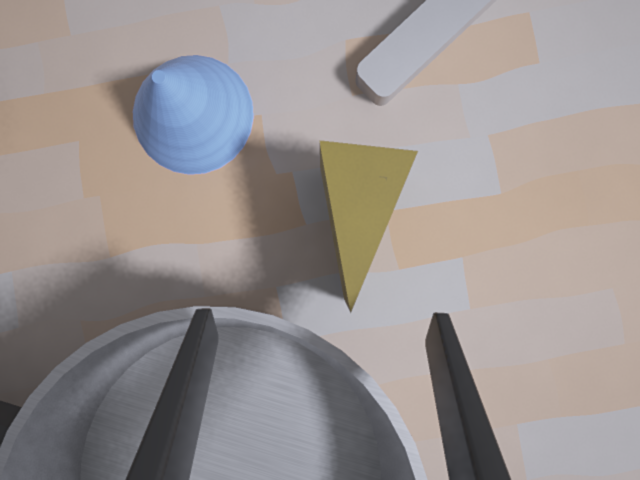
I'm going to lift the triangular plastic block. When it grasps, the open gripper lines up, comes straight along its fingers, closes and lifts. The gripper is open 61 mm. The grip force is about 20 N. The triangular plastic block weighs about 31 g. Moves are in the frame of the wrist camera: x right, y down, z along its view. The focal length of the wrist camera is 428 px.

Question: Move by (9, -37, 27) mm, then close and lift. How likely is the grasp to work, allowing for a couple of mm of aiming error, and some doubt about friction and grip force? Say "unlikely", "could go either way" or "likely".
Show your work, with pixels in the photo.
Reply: Open fingertips: (260, 200) and (435, 203)
Their height above the table: 26 mm
Way in: clear.
The fingers overlap it by 30 mm from their tips.
Width at the pads: 23 mm
Once gripped, the pads press on it about 15° from head-on.
Weight: about 31 g
Center of mass: (357, 208)
The pads can hold that.
Answer: likely

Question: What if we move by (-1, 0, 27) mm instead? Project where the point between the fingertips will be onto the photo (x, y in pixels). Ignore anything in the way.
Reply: (318, 309)

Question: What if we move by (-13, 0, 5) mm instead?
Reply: (276, 321)

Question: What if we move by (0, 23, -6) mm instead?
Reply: (321, 412)

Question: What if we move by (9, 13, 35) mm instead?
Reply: (345, 340)
